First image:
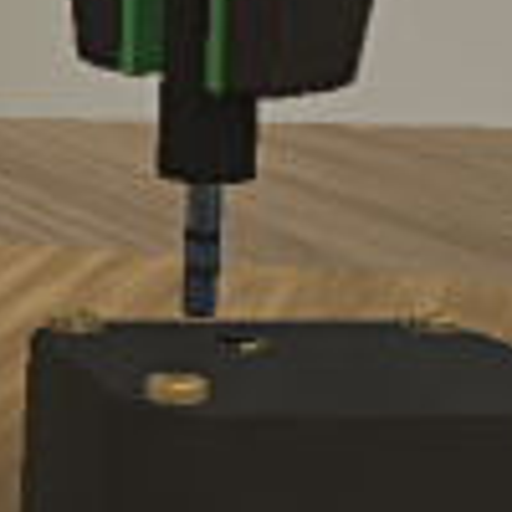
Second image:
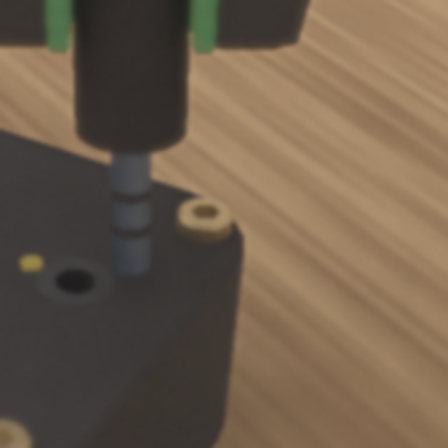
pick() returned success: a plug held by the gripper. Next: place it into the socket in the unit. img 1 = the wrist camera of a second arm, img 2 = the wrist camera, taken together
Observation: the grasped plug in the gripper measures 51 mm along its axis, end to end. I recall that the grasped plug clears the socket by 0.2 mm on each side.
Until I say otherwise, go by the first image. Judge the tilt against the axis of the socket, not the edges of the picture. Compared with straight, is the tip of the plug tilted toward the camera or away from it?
The tip is tilted 4° away from the camera.

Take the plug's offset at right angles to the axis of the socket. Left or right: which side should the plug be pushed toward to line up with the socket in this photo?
right

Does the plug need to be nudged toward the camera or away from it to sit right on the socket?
Toward it
